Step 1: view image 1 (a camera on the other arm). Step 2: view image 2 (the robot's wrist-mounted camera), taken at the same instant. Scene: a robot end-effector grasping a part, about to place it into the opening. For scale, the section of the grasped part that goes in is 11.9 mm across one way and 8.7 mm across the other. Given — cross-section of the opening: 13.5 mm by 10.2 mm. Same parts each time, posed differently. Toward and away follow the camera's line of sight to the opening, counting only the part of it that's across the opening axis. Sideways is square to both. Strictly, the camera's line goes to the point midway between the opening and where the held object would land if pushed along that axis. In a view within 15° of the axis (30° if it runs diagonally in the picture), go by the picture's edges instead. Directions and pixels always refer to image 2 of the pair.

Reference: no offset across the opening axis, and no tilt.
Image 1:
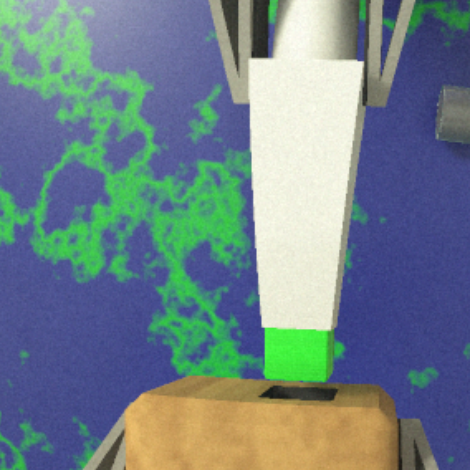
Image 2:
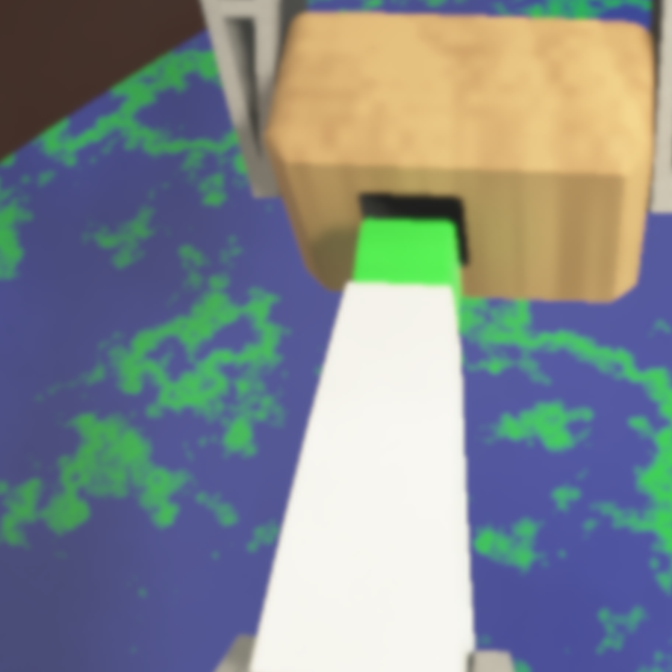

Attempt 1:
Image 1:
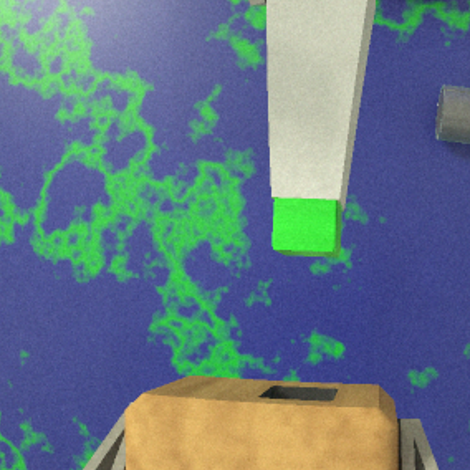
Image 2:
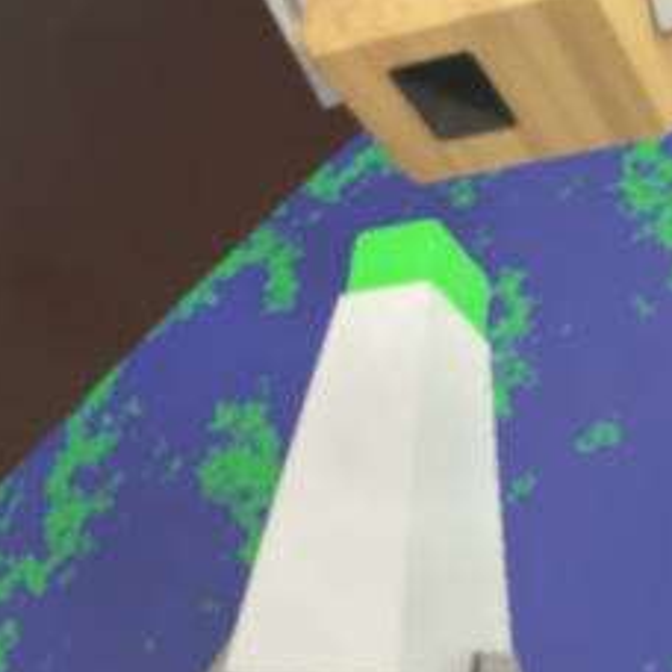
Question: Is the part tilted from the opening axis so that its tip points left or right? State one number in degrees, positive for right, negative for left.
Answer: 0
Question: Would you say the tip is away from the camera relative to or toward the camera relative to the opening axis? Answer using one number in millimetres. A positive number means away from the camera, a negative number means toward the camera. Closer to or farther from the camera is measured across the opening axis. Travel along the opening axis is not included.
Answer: 0

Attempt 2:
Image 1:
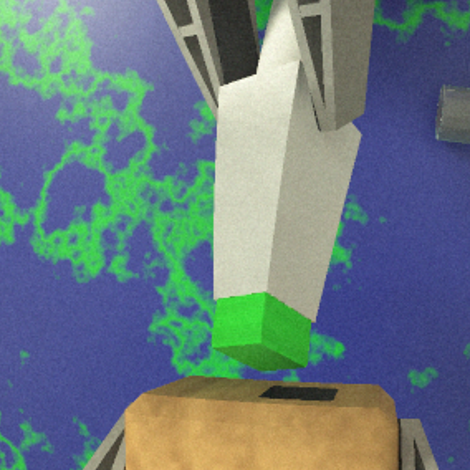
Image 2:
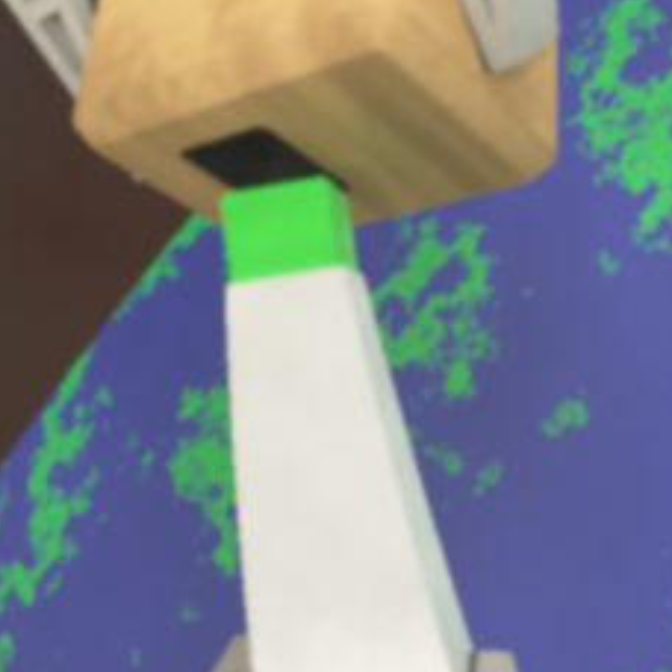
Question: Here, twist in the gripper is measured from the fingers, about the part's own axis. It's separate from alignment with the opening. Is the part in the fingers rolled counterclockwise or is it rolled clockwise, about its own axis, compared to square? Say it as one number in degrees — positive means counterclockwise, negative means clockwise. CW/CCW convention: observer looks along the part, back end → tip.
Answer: -3
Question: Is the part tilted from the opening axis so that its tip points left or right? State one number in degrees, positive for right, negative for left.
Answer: -14
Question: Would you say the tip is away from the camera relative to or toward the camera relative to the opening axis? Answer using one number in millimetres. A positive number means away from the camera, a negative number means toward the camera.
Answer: -6

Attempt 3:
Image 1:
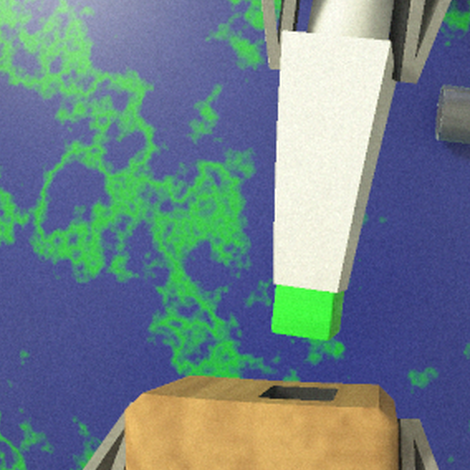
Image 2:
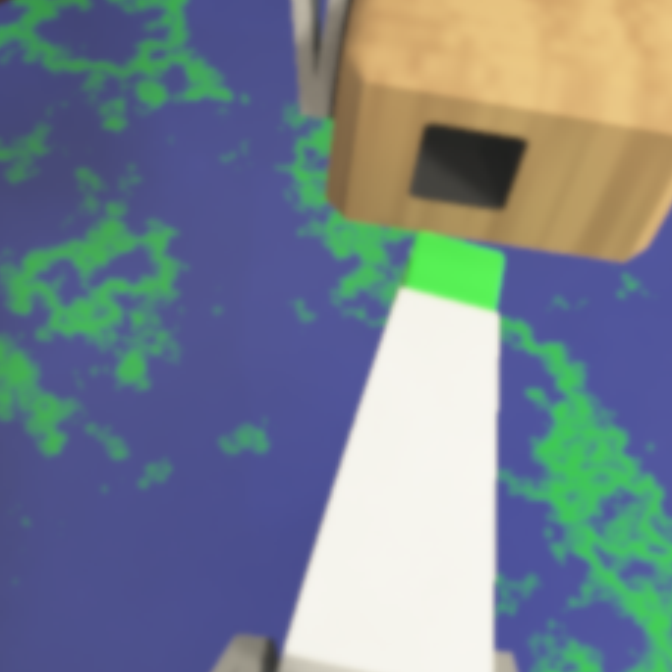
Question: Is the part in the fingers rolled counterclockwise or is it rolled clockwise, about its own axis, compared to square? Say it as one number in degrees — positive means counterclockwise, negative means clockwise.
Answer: -16
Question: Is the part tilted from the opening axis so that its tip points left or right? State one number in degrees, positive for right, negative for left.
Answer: 5
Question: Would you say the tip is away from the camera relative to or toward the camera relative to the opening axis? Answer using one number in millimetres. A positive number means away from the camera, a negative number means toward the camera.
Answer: 6

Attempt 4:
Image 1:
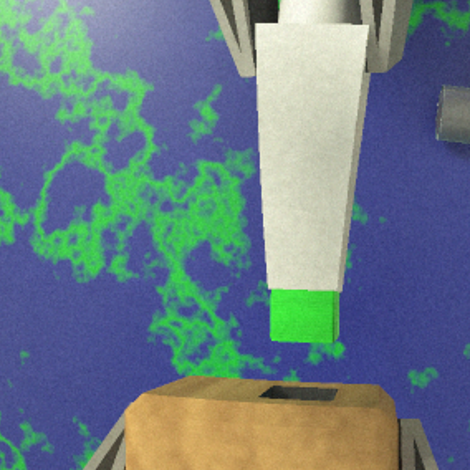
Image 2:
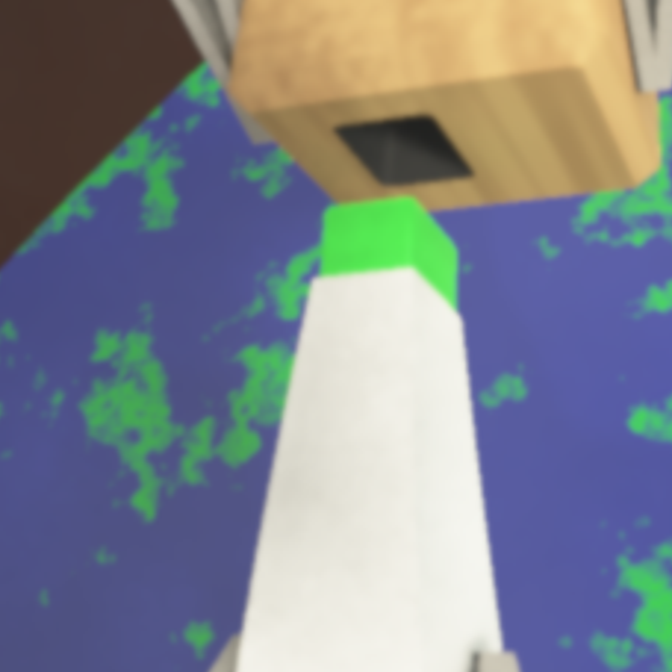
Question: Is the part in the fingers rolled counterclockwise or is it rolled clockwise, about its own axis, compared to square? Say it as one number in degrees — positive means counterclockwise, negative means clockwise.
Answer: 15
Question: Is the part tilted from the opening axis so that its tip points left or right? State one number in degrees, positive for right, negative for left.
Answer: 0

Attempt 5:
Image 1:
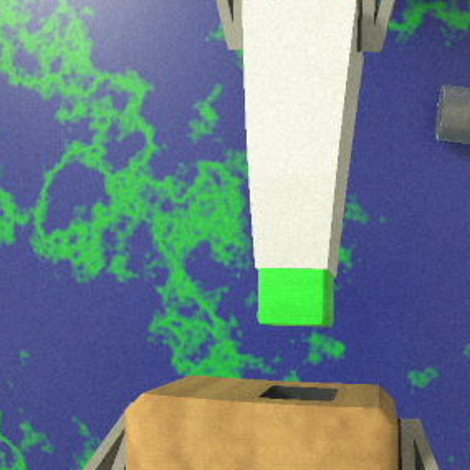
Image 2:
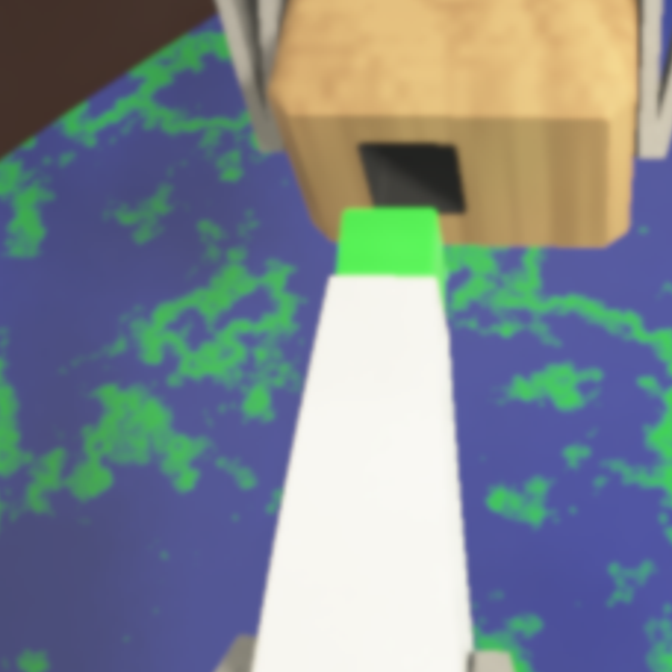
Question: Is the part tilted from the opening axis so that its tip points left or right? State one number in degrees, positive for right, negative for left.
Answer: -2
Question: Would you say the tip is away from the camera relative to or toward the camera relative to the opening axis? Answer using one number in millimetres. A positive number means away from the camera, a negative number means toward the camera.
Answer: -5
